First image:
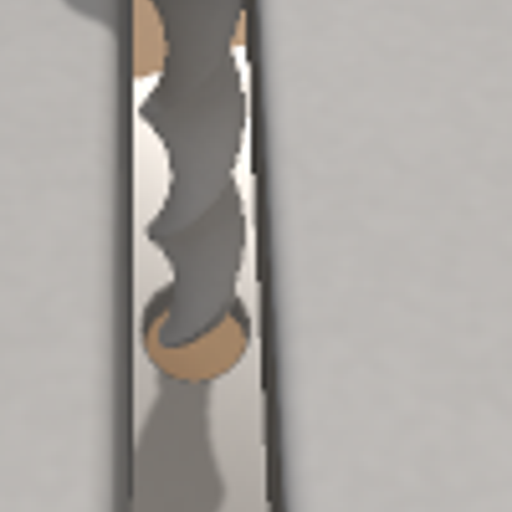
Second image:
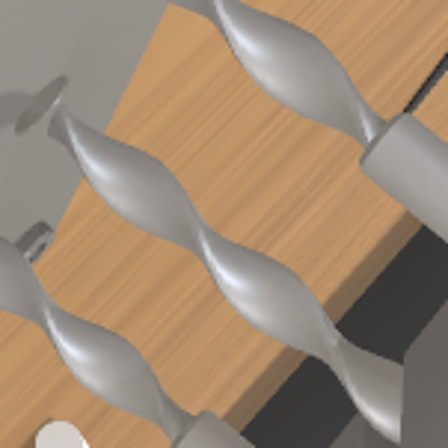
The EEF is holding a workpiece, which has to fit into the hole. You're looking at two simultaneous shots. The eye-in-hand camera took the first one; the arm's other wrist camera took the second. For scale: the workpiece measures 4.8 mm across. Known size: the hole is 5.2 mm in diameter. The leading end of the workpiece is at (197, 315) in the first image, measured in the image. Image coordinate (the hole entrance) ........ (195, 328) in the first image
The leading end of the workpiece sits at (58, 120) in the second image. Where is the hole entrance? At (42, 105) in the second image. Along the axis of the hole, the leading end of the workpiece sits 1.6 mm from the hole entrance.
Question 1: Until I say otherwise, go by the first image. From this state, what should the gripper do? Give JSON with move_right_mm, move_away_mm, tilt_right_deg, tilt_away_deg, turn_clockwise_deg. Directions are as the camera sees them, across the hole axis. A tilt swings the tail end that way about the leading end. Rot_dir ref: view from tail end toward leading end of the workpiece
{"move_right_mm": -0.1, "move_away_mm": 0.0, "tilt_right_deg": 0, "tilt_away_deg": 0, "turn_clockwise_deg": 0}
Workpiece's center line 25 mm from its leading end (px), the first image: (191, 73)
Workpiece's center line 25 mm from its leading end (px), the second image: (328, 345)
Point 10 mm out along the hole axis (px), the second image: (149, 194)
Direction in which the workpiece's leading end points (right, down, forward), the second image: [-0.77, -0.63, 0.06]
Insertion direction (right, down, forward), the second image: [-0.77, -0.63, 0.06]
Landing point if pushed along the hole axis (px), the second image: (41, 106)
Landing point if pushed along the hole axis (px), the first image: (197, 328)
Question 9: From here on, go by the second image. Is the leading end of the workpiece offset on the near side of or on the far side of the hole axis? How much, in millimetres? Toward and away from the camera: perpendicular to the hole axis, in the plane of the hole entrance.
0 mm
